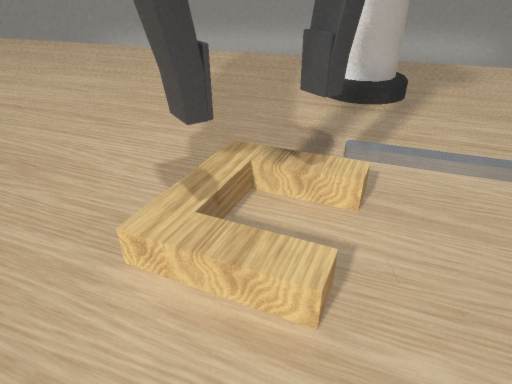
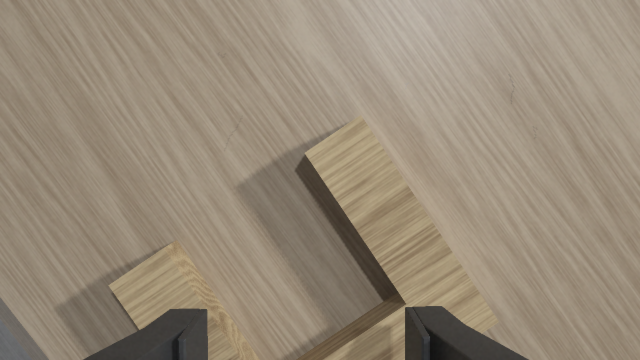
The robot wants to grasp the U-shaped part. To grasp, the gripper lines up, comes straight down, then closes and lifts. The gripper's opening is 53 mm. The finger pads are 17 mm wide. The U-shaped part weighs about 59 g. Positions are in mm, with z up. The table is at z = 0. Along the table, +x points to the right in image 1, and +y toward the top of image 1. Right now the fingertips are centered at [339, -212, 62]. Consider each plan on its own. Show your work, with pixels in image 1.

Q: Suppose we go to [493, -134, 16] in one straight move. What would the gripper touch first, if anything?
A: Path of the gripper's tip: [262, 103] to [489, 136]
Height above the table: 62 mm to 16 mm
Nothing is in the way.
Answer: Nothing

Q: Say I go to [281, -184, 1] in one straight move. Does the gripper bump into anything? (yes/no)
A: Path of the gripper's tip: [262, 103] to [160, 195]
Height above the table: 62 mm to 1 mm
After 63 mm, a finger hits the U-shaped part at [223, 156].
Answer: yes

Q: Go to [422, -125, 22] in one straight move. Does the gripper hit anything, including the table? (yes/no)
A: Path of the gripper's tip: [262, 103] to [381, 124]
Height above the table: 62 mm to 22 mm
Nothing is in the way.
Answer: no

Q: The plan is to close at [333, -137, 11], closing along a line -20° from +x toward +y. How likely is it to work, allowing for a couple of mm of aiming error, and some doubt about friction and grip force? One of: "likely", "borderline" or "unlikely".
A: Open fingertips: [216, 141] and [290, 152]
Their height above the table: 11 mm
Way in: clear.
Between the pads: nothing. They close 3 mm to the side of it.
Answer: unlikely

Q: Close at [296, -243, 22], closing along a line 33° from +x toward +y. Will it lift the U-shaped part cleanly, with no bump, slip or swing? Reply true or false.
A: Open fingertips: [84, 250] and [216, 206]
Their height above the table: 22 mm
Way in: clear.
Between the pads: nothing. They close 3 mm short of it.
Answer: false

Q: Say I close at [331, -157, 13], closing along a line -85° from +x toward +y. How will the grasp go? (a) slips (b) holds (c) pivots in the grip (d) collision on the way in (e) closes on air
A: Open fingertips: [246, 139] and [251, 175]
Their height above the table: 13 mm
Way in: a finger hits the U-shaped part at [242, 168].
Answer: d

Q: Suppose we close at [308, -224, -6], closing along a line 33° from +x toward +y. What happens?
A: Open fingertips: [143, 270] and [245, 231]
Their height above the table: -6 mm
Way in: a finger hits the U-shaped part at [138, 236].
Answer: A finger hits the U-shaped part on the way in.
